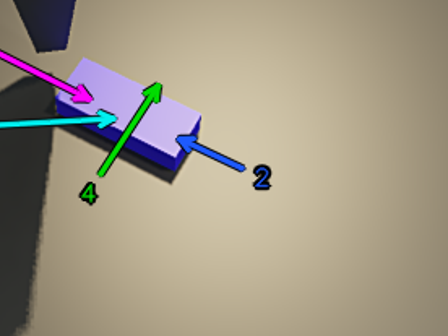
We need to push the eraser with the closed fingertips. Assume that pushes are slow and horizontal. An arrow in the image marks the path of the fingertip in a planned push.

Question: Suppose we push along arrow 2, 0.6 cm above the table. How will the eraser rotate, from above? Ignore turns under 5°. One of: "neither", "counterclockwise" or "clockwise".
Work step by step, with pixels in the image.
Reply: The push goes from (242, 168) to (179, 138).
In the image, it goes mostly left.
The center of mass is at (128, 113).
The push's line passes through the center of mass.
Pushing left, through the center of mass, slides it with almost no turn.
Answer: neither
